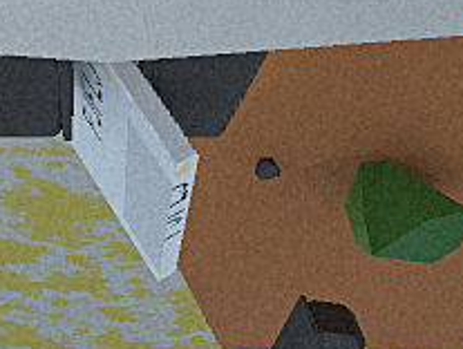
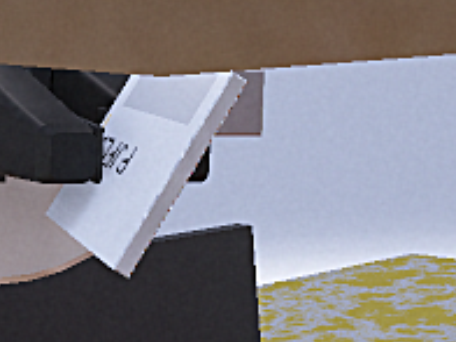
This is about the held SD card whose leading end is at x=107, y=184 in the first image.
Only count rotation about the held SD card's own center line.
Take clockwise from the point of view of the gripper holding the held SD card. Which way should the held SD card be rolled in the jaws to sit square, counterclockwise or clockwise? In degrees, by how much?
Clockwise, 31°

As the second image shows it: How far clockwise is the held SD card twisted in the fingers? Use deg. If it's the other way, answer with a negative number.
31

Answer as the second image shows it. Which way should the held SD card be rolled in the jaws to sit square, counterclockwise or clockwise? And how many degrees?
Counterclockwise, 31°

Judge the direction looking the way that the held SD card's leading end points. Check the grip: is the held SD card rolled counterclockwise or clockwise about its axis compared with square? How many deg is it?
Counterclockwise, 31°
